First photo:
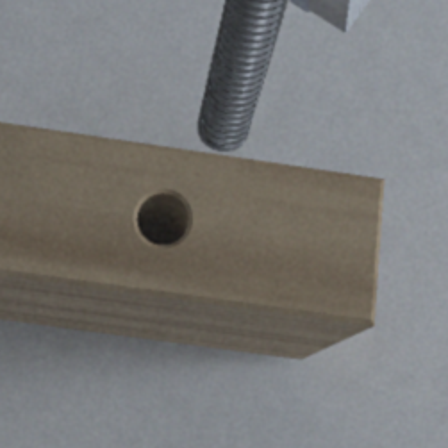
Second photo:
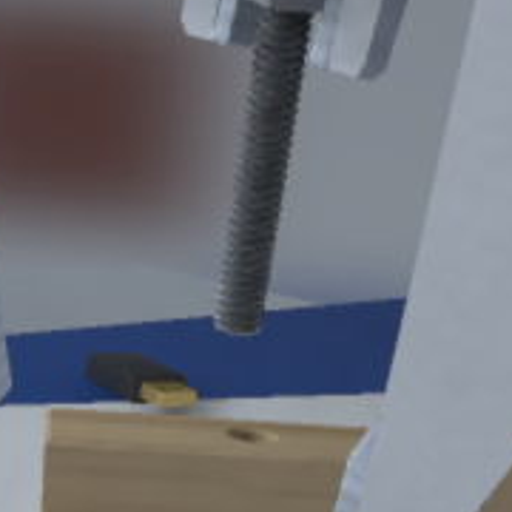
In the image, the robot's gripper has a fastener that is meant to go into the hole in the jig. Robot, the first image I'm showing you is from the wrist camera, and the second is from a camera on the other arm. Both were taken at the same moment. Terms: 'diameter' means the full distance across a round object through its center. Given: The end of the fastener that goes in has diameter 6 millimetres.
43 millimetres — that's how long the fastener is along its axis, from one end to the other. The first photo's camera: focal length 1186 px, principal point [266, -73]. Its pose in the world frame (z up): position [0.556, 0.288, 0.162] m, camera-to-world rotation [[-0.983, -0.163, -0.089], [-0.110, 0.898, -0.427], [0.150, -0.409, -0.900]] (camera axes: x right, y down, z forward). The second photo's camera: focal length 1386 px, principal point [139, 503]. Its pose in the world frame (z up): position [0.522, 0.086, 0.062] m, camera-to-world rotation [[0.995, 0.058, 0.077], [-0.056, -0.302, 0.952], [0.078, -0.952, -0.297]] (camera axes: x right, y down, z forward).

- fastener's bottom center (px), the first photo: [222, 130]
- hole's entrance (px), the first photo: [163, 218]
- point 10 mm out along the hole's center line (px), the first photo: [169, 201]
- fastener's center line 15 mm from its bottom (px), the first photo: [242, 52]
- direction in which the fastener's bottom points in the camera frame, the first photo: [-0.16, 0.65, 0.74]
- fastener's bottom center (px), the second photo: [237, 325]
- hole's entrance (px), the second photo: [252, 435]
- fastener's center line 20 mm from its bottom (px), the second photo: [262, 167]
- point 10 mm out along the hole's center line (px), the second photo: [260, 359]
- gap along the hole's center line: 15.5 mm
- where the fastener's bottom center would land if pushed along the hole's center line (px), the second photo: [225, 448]
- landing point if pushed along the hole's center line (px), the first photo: [207, 162]

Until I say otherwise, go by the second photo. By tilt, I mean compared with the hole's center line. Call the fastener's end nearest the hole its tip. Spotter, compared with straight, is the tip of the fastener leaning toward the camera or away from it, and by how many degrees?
Away from the camera, 16°

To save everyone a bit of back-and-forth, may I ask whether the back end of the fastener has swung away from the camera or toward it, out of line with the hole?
Toward

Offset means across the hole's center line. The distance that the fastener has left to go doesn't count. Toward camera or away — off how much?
8.1 mm toward the camera.

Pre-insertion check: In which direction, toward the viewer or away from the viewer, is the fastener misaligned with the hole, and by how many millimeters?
Toward the viewer, 8.1 mm

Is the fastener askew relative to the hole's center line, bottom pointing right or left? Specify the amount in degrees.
3° left

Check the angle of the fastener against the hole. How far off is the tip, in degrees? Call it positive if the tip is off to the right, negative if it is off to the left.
-3°

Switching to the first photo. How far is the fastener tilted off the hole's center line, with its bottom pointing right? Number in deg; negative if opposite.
-1
